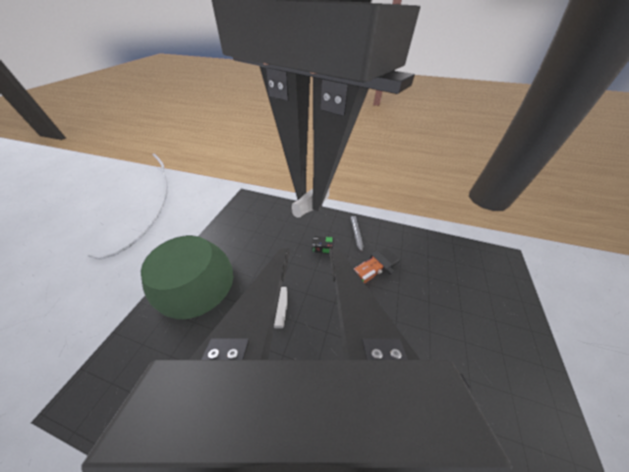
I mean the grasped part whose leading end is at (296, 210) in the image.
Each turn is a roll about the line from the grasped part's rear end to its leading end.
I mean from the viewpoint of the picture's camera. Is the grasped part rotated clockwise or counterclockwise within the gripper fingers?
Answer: counterclockwise

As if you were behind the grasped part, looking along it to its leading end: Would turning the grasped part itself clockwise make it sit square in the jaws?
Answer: no

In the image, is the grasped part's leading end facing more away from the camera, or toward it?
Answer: toward
